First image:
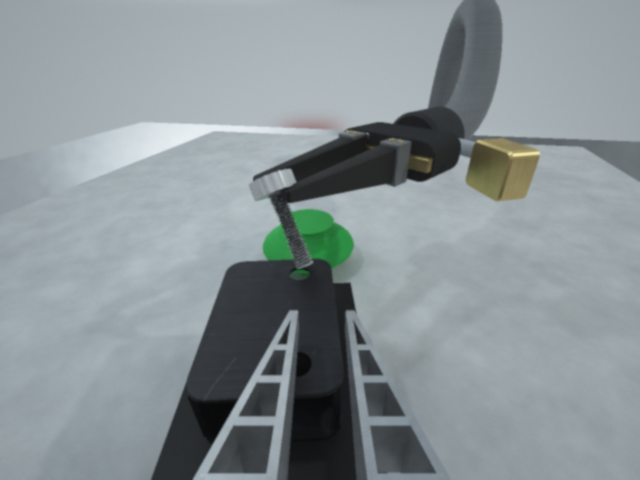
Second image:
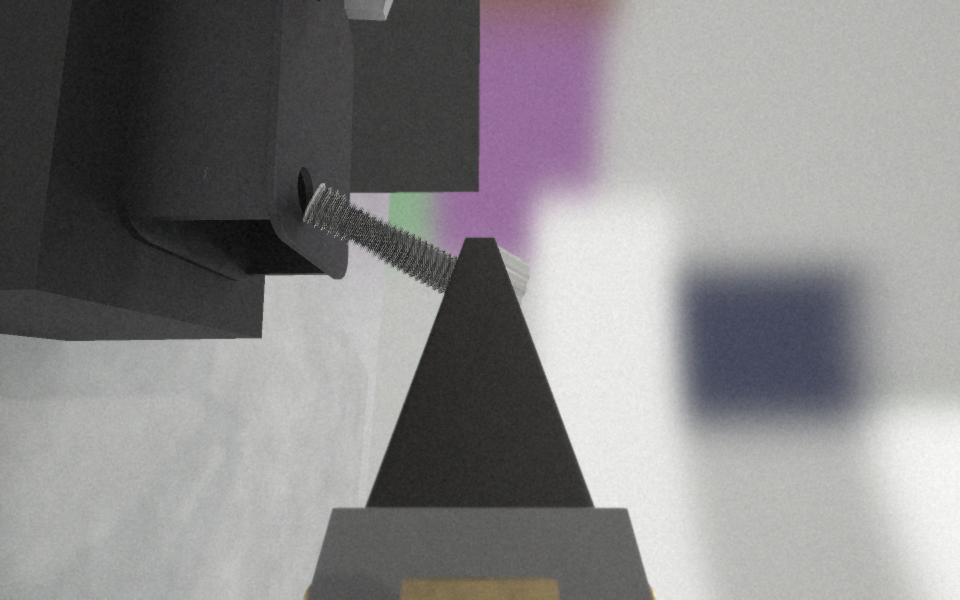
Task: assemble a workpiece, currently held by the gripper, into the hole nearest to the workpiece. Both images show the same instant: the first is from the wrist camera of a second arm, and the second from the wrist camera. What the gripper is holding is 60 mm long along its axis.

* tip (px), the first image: [305, 265]
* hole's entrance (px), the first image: [299, 273]
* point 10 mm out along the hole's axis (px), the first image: [298, 260]
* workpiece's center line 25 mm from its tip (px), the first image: [290, 229]
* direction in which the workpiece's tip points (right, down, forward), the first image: [0.36, 0.93, 0.09]
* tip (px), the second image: [312, 201]
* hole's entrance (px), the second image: [306, 192]
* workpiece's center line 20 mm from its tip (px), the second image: [380, 238]
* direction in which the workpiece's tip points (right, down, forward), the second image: [-0.85, -0.46, -0.27]
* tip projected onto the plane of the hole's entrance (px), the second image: [300, 201]
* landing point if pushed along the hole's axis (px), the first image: [305, 269]
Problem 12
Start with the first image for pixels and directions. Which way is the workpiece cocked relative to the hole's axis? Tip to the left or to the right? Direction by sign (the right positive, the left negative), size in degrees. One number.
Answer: +18
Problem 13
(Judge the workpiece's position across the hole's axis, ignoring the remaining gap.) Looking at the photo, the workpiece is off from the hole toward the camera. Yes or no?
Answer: No
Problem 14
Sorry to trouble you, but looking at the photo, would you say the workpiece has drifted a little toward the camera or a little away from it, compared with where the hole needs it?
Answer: away
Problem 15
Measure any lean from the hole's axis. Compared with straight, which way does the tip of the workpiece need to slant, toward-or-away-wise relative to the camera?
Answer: Away from the camera
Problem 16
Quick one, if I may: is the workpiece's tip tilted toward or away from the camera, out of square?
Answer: Toward
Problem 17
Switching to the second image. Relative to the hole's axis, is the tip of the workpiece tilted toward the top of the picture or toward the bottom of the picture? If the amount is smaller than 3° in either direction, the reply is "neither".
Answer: up
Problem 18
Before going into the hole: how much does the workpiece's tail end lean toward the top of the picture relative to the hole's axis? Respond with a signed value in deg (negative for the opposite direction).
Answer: -31
